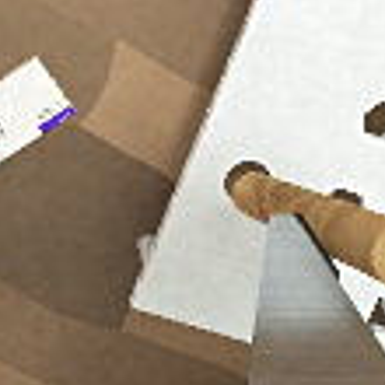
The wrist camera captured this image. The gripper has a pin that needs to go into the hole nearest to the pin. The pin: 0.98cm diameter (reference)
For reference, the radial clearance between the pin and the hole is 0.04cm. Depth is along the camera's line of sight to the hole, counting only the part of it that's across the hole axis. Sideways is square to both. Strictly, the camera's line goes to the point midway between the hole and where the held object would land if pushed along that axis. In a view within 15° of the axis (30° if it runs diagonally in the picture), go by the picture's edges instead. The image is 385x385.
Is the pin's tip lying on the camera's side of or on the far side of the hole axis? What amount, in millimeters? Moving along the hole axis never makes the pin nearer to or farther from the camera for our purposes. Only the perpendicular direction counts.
2 mm to the far side
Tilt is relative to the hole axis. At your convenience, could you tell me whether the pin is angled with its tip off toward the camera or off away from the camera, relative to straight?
Away
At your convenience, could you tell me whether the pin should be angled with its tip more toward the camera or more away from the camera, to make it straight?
Toward
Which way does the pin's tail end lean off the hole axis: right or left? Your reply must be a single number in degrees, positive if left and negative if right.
-12
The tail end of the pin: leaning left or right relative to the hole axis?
Right
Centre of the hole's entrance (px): (247, 182)
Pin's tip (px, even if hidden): (251, 193)
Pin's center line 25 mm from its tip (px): (294, 211)
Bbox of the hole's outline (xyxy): [224, 160, 271, 204]
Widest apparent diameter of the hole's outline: 48 px
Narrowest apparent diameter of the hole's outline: 42 px
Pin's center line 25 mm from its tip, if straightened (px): (285, 250)
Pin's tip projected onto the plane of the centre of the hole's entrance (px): (250, 190)
